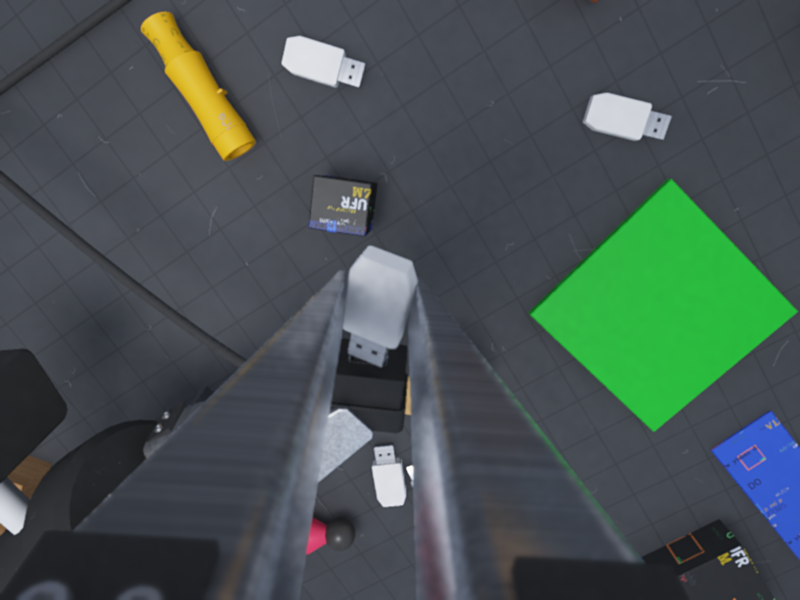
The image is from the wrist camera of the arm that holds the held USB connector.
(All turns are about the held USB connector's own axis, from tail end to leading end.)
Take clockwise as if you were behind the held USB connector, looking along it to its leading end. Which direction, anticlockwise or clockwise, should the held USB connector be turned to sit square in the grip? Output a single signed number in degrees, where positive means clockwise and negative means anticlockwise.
-19
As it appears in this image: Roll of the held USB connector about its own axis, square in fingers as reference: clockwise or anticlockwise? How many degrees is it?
Clockwise, 19 degrees
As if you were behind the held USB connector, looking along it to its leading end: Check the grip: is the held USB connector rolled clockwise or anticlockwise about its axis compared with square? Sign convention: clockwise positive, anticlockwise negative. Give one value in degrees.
19
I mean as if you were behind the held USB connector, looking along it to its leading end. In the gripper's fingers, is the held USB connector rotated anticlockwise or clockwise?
Clockwise
